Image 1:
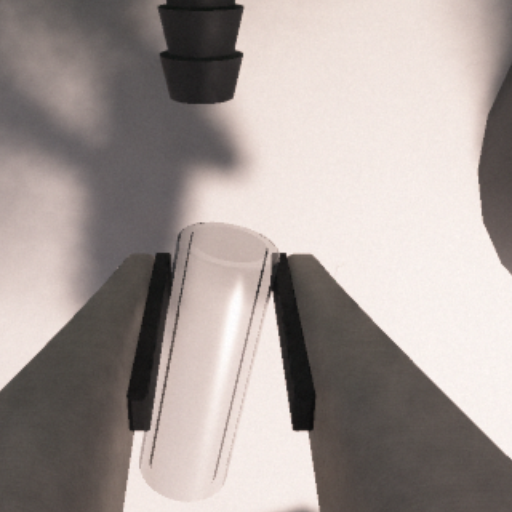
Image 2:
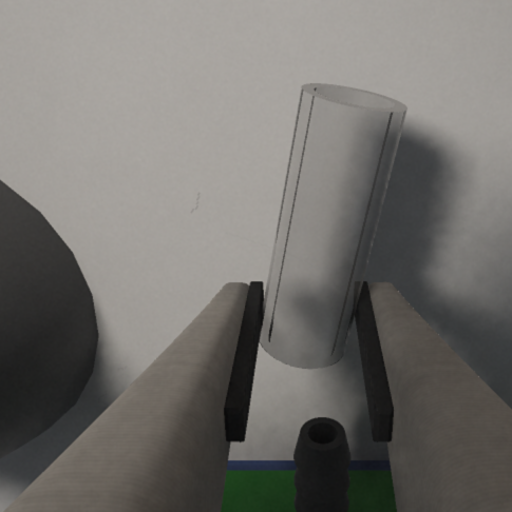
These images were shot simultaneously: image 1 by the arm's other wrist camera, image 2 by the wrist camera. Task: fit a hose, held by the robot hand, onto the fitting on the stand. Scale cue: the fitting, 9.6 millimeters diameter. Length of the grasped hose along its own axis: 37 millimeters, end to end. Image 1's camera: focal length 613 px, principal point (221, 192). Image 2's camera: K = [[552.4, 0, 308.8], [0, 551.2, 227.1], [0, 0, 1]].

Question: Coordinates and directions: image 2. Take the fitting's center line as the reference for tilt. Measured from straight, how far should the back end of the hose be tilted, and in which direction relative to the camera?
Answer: 2°, away from the camera
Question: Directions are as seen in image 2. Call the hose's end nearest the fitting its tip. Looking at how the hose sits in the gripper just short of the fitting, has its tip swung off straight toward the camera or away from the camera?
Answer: Its tip has swung 2° away from the camera.
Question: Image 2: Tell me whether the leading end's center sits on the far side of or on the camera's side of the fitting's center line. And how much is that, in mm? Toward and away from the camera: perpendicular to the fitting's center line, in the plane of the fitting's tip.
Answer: camera's side, 1.3 mm
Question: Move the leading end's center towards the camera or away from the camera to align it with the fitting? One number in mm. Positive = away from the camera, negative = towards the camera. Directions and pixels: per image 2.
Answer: 1.3
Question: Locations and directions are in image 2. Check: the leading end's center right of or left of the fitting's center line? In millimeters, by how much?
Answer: left, 3.3 mm
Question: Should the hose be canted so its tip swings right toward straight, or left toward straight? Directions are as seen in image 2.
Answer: Right
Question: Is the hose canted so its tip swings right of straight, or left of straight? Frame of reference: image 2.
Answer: Left
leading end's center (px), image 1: (229, 243)
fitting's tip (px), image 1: (201, 96)
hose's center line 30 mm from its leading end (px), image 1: (190, 428)
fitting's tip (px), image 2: (322, 433)
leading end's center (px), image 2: (301, 341)
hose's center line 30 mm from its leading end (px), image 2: (343, 149)
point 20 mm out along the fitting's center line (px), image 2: (324, 329)
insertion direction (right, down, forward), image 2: [0.00, 0.92, 0.38]
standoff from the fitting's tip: 18.7 mm
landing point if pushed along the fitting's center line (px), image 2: (302, 438)
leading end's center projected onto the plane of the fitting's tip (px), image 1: (230, 98)
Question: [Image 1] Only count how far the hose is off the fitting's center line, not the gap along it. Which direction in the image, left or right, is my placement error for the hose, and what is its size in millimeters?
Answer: Right, 3.3 mm
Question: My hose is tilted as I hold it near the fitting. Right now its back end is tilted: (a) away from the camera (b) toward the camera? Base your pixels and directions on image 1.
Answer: b
